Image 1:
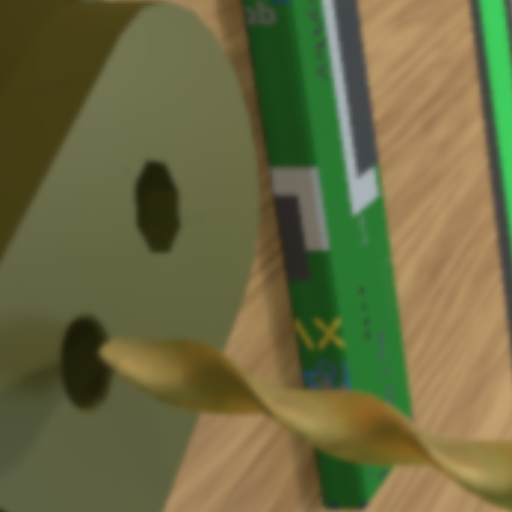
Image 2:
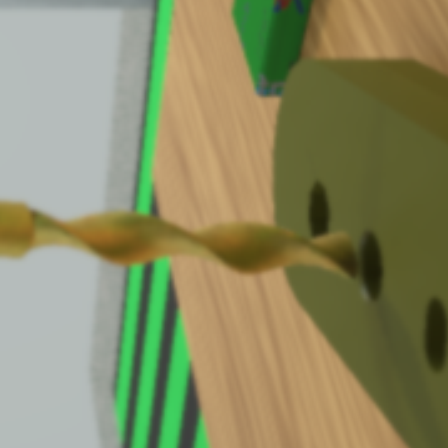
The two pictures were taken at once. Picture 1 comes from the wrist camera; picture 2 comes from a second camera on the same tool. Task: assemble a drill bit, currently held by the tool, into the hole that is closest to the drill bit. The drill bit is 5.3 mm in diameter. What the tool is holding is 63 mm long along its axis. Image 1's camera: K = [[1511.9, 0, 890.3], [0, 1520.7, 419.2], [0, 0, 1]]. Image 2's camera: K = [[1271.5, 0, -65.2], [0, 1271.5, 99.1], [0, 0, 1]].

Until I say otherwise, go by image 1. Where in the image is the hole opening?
(87, 363)
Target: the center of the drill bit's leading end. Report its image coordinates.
(119, 352)
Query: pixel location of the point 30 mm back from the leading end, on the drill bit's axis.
(487, 467)
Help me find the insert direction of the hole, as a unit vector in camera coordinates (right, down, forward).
[-1.00, 0.00, 0.00]
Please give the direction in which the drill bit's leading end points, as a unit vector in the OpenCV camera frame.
[-0.96, -0.29, 0.04]
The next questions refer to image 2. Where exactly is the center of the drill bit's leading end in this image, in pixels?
(348, 256)
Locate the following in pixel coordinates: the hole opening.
(369, 267)
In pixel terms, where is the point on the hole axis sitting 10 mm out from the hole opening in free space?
(270, 267)
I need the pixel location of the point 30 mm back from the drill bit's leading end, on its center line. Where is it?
(75, 234)
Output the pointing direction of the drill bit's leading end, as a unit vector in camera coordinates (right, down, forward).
[0.96, 0.10, 0.28]
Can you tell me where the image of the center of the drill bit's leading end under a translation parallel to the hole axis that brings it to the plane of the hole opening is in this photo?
(364, 256)
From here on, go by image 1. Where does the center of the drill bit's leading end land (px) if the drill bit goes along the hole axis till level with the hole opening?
(97, 352)
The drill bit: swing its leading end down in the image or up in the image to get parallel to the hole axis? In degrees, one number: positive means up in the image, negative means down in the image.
-17
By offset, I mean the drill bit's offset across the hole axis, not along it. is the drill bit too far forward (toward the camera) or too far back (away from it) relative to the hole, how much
too far back, 1.6 mm
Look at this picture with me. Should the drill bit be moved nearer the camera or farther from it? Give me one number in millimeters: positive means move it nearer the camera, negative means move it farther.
+1.6 mm
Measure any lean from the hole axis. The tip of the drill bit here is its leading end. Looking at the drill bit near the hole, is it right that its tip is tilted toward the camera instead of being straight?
No
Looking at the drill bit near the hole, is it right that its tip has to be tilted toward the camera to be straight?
Yes
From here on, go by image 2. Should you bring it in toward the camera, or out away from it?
In toward the camera
